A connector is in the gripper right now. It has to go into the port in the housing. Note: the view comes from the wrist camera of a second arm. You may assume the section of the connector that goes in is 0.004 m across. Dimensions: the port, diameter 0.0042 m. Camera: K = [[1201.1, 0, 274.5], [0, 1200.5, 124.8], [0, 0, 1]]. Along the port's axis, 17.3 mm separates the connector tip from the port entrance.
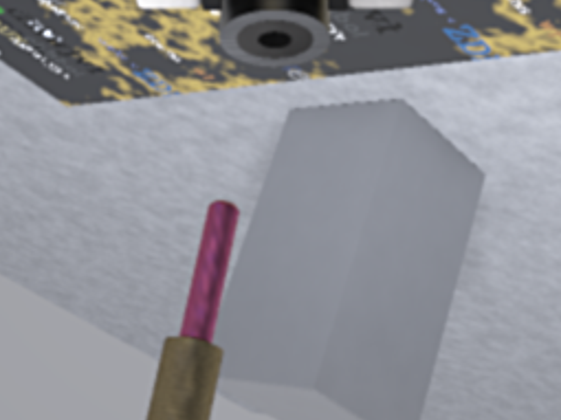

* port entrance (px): (274, 39)
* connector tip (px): (225, 204)
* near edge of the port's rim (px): (275, 30)
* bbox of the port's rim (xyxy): [257, 30, 292, 48]
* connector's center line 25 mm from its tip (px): (181, 404)
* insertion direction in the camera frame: [0.00, -0.90, 0.44]
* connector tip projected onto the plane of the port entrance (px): (227, 81)
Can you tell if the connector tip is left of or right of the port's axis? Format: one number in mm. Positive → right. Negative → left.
-6
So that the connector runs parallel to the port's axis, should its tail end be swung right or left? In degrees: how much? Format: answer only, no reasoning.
right, 11 deg
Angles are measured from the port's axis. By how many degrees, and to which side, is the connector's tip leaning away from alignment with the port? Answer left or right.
11 degrees, right
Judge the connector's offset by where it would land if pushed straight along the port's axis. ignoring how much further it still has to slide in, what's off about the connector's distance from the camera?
it's too far
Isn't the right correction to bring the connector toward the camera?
Yes
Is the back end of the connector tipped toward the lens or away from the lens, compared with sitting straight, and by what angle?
Away from the lens, 2°
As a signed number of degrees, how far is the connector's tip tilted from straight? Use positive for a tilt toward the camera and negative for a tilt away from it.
+2°
